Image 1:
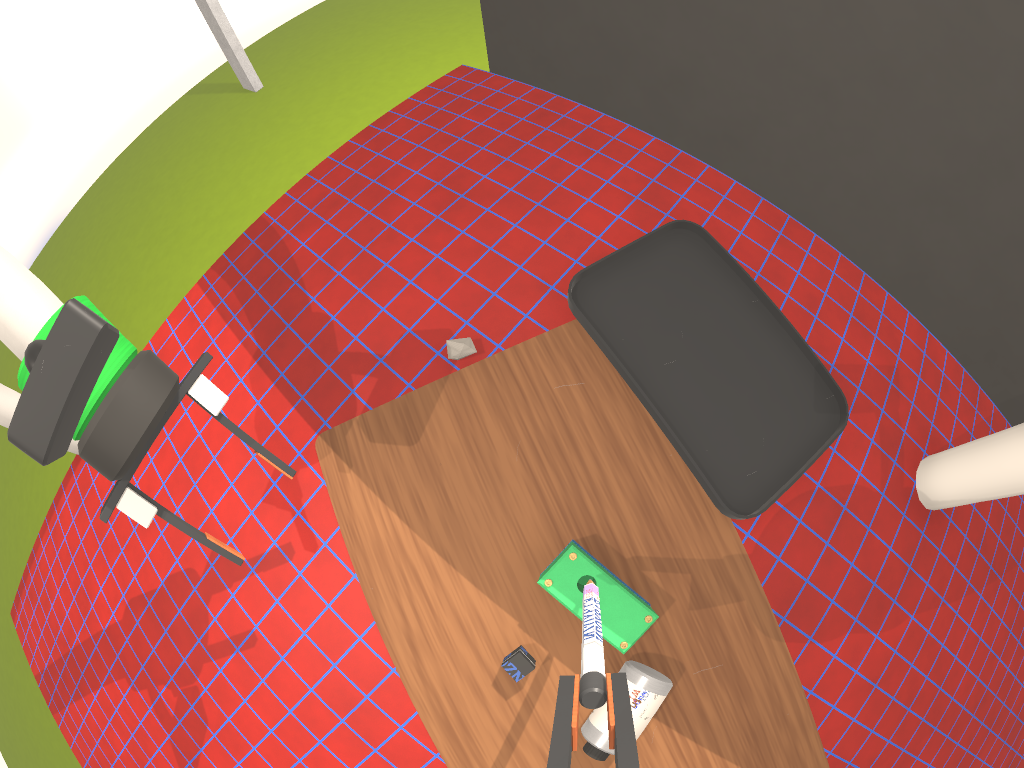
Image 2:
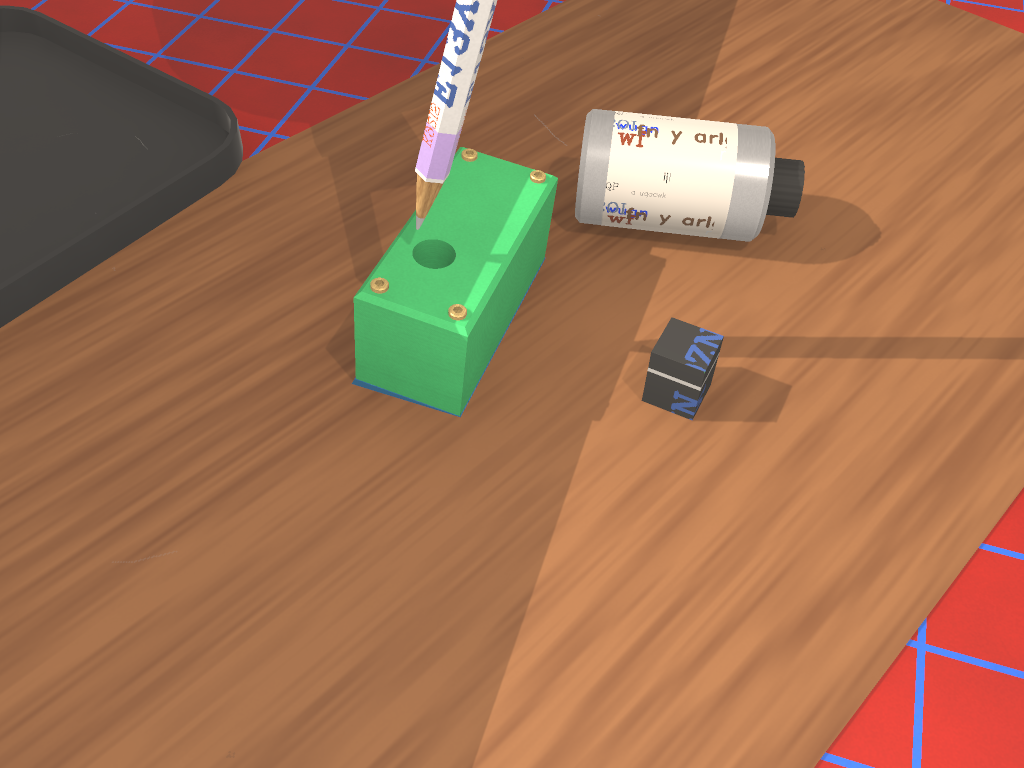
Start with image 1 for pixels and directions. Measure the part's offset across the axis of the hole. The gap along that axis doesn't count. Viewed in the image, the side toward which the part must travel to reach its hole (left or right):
Left
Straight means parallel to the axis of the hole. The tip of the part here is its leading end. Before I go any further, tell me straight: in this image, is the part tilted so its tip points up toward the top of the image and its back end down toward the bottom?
Yes
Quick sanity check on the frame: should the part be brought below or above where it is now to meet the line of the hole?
Below
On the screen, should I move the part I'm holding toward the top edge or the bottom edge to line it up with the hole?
bottom
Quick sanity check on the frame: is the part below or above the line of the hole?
Above
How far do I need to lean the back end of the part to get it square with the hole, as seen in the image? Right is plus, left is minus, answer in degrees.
2°
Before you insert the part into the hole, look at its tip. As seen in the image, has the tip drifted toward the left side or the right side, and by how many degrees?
The right side, 2 degrees
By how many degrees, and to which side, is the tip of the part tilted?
2° to the right
